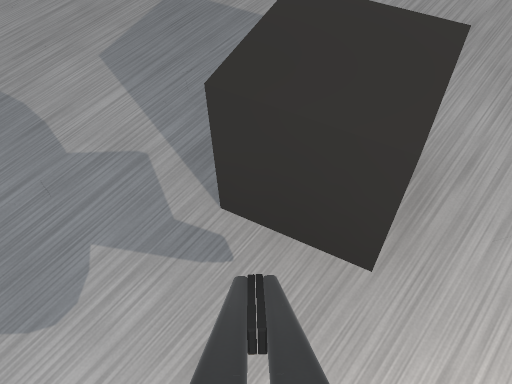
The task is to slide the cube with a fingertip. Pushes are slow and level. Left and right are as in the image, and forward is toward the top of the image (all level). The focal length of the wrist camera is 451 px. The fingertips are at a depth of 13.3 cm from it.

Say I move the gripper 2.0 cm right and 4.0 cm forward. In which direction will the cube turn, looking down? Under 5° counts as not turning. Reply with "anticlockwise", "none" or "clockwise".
none

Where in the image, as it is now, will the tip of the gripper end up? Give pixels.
(313, 176)

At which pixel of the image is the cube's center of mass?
(332, 126)

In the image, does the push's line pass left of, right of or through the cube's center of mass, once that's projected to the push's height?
Through it

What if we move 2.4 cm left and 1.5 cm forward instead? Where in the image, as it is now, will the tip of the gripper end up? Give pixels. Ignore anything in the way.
(180, 239)
